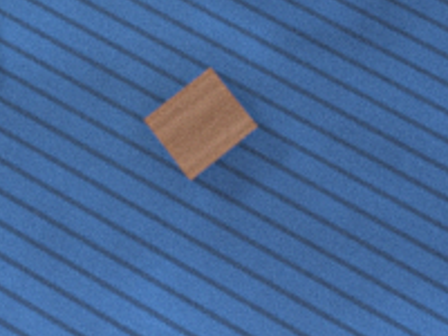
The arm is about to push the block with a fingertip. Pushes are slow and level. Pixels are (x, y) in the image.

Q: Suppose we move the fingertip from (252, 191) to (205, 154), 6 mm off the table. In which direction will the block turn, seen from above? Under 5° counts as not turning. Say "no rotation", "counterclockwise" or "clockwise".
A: clockwise
